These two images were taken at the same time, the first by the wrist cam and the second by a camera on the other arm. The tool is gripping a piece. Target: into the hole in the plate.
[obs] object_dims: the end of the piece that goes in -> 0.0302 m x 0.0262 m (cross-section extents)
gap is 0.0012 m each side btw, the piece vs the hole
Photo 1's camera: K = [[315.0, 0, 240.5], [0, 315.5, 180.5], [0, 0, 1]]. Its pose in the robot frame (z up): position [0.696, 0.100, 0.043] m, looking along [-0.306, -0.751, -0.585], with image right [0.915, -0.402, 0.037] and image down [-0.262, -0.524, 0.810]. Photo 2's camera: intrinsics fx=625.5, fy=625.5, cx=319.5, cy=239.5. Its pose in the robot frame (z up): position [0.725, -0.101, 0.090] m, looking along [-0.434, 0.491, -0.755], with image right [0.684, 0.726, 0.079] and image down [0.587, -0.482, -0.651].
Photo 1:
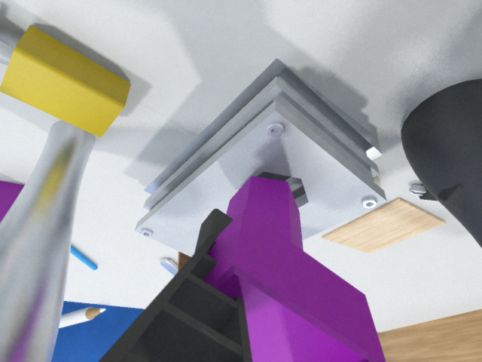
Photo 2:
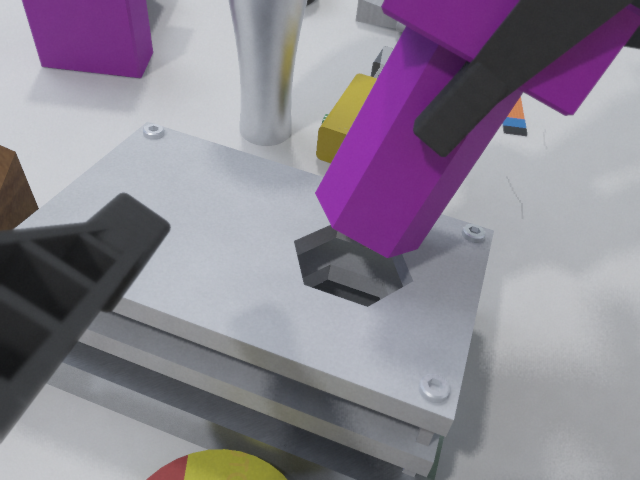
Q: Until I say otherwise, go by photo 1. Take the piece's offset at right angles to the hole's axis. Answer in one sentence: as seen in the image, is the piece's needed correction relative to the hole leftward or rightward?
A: Its needed correction is rightward.

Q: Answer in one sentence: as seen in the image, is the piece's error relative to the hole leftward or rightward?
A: Its error is leftward.

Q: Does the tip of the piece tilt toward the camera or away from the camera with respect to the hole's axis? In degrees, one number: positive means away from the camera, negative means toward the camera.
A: 20

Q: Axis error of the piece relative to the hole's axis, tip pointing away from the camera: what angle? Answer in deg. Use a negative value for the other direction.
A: 20

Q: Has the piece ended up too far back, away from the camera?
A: No

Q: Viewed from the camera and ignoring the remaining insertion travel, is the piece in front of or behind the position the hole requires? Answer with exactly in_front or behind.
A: in_front

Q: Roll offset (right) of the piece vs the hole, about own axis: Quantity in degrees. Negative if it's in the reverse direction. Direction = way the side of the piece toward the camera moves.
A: -5

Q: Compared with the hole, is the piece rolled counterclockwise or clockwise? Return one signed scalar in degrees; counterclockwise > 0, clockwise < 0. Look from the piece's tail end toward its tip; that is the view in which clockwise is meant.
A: 5
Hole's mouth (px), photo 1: [274, 195]
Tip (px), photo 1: [264, 205]
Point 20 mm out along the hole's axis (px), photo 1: [272, 232]
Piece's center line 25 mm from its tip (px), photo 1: [261, 242]
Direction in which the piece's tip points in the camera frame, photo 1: [0.11, -0.46, 0.88]
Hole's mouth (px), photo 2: [352, 260]
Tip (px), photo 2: [366, 221]
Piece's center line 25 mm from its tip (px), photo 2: [416, 139]
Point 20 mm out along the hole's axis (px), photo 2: [366, 199]
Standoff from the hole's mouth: 9.2 mm
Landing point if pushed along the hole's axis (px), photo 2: [360, 248]
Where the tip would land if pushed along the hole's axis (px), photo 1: [265, 189]

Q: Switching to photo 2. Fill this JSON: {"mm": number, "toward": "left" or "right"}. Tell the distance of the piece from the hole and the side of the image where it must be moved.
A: {"mm": 1.2, "toward": "left"}

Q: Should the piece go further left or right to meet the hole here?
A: left
